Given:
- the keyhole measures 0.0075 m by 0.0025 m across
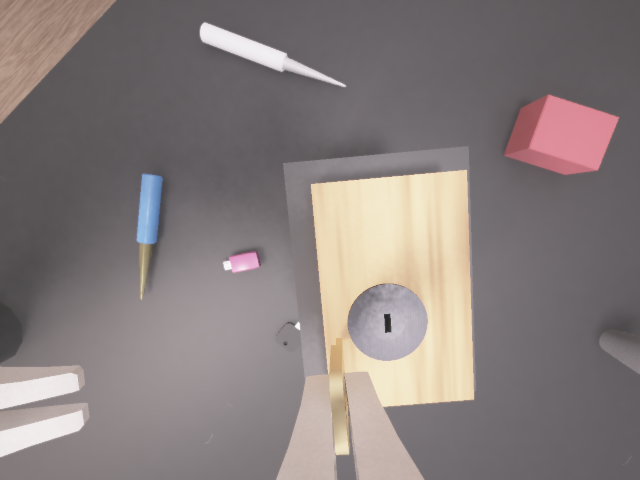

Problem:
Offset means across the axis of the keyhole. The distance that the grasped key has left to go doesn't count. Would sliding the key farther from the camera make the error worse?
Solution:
Yes
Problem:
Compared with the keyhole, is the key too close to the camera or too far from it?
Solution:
Too far
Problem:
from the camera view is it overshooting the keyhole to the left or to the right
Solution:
to the left
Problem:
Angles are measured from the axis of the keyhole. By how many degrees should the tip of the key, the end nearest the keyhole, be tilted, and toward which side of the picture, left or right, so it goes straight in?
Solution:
3.7° to the left
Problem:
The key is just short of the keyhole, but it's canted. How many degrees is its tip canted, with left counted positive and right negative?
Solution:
-3.7°
